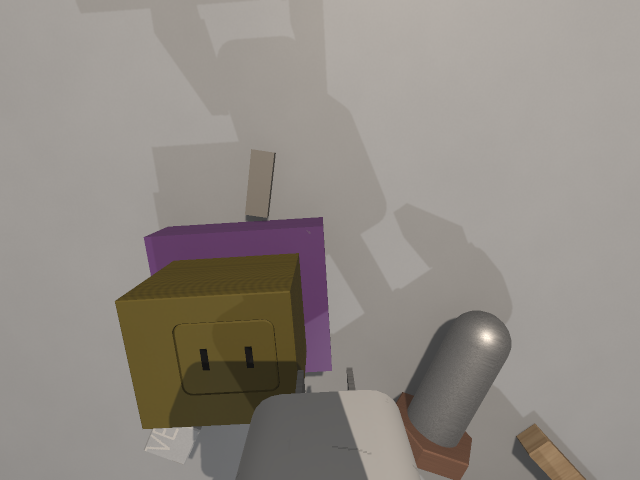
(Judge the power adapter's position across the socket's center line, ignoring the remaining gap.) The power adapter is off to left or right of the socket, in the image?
Right
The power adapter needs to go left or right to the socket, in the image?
Left
